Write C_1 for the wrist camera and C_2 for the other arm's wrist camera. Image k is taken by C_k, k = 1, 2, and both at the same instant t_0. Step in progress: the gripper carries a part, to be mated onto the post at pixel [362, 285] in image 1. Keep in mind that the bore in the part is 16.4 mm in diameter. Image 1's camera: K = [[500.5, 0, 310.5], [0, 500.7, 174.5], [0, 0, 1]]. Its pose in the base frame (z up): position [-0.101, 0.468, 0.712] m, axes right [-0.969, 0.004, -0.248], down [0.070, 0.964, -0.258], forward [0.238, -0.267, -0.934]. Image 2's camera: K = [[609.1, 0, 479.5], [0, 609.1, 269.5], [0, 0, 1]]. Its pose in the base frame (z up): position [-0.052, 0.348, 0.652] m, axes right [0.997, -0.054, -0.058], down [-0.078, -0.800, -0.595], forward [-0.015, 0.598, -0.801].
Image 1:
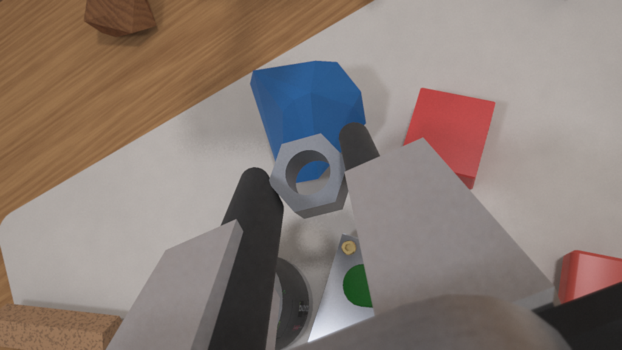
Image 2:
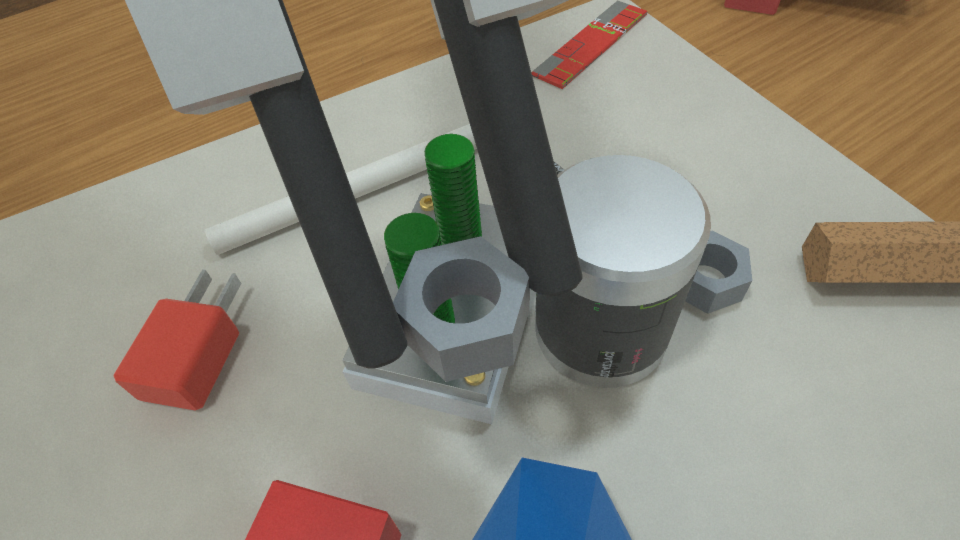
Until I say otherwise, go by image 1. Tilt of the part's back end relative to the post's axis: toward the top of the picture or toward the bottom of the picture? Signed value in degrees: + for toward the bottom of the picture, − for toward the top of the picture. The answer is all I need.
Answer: 0
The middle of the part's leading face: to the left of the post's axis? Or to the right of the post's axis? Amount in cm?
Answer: left, 1.48 cm
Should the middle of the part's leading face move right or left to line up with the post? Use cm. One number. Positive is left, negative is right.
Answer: -1.48
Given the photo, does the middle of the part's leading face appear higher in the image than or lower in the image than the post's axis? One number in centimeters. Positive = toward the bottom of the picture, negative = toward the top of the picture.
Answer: -3.76
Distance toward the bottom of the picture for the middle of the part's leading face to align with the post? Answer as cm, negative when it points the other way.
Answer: 3.76
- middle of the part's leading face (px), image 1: [316, 181]
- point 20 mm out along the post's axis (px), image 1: [353, 281]
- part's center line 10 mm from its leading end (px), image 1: [310, 174]
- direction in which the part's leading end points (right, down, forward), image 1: [0.25, 0.26, 0.93]
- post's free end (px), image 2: [411, 232]
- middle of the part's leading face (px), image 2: [466, 324]
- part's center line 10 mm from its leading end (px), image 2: [462, 299]
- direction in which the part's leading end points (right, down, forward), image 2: [0.06, 0.60, 0.80]
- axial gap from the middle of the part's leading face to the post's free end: 1.06 cm
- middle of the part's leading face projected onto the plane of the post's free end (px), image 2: [469, 347]
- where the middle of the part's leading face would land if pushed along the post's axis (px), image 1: [323, 188]
